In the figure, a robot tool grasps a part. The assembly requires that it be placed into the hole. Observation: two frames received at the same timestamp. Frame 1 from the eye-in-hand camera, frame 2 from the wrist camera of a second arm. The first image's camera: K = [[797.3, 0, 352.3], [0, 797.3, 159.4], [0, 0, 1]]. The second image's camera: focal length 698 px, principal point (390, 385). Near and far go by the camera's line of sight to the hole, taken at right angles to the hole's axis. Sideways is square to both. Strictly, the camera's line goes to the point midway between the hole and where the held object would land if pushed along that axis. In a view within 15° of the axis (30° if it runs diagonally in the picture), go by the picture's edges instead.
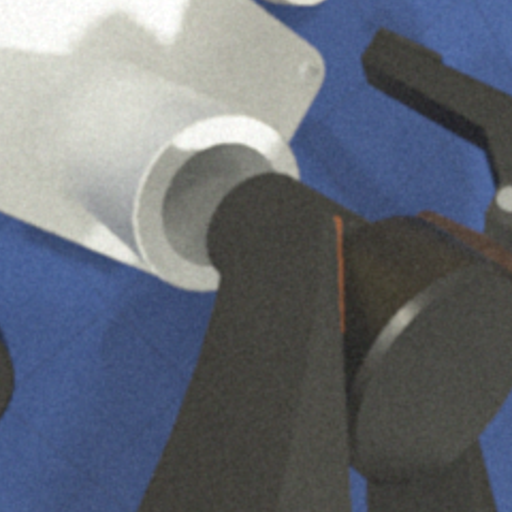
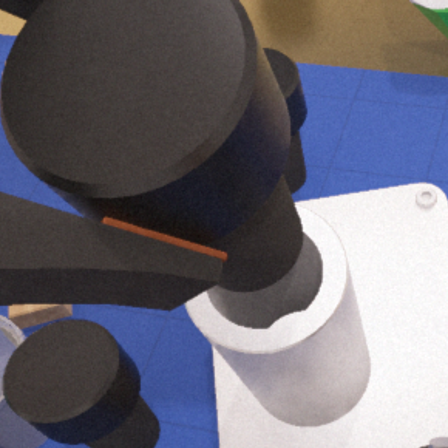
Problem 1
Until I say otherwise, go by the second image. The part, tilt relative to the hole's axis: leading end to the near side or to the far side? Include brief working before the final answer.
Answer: If it were straight, the part would be seen about 33° from end-on
It's seen about 31° from end-on
Its back end leans 33 - 31 = 2° to the near side, so its leading end points to the far side
=> Far side

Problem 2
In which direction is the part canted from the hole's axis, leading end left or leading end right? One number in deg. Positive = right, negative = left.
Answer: +6

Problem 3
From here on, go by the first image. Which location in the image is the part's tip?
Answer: (260, 227)

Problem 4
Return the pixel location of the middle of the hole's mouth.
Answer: (223, 205)

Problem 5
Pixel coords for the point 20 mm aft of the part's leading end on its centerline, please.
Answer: (336, 289)

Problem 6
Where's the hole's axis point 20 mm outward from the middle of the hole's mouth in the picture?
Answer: (288, 246)

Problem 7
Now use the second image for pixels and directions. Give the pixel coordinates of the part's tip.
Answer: (248, 239)

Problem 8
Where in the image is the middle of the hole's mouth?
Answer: (264, 273)

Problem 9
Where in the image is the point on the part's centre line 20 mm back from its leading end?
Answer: (201, 176)

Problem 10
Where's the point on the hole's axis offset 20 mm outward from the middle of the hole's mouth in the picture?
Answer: (234, 213)

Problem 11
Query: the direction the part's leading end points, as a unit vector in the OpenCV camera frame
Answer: [0.12, 0.22, 0.97]

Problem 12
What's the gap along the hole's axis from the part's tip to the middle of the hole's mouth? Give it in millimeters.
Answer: 12.0 mm

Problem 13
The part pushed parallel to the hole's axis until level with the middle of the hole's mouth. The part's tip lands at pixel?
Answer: (264, 272)

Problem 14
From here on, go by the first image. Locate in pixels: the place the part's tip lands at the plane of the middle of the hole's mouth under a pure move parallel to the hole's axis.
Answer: (223, 204)

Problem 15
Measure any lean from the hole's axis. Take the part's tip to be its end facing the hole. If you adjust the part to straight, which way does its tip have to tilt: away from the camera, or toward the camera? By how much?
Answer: Away from the camera, 4 degrees
